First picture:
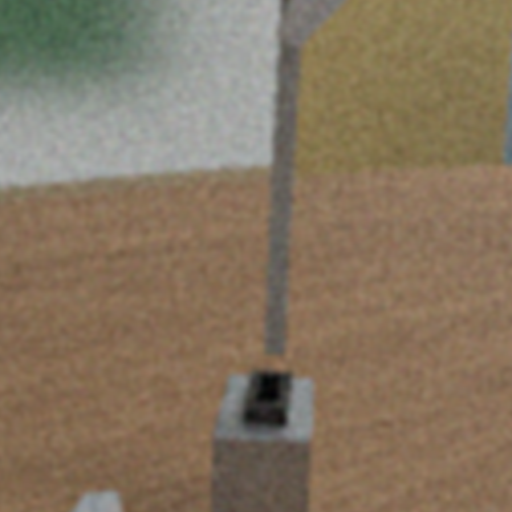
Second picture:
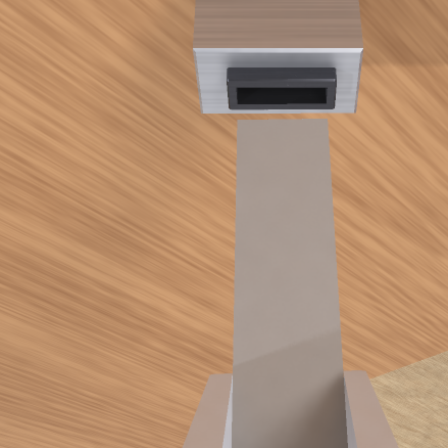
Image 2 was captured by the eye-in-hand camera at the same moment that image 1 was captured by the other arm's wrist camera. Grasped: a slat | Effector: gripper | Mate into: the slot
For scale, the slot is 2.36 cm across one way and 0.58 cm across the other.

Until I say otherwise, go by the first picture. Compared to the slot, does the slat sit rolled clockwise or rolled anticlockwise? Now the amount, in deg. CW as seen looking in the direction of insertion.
0.9 degrees anticlockwise

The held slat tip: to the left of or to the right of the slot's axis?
Right

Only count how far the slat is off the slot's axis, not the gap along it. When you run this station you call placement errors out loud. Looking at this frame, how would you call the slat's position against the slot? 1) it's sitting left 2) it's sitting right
2
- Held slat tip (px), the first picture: (275, 341)
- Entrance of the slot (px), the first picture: (268, 387)
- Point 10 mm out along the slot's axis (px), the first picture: (269, 348)
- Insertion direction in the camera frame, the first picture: [-0.07, 0.93, 0.35]
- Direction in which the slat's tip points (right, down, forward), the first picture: [-0.07, 0.93, 0.35]
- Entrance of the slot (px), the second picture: (281, 95)
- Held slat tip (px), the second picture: (282, 125)
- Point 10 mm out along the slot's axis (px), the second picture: (282, 124)
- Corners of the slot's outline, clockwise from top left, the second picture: (236, 87), (327, 87), (326, 103), (237, 104)
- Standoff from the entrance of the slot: 11.8 mm
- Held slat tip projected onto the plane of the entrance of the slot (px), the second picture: (281, 92)
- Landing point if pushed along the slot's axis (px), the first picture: (274, 387)
